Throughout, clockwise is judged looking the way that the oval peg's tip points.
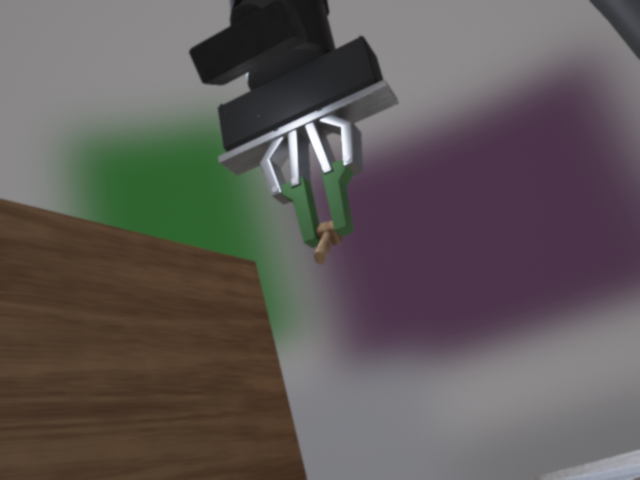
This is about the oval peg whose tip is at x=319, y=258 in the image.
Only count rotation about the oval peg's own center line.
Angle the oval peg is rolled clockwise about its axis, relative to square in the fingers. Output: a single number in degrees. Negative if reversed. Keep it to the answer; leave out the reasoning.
-9
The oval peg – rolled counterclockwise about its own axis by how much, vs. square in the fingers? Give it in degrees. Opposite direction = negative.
9
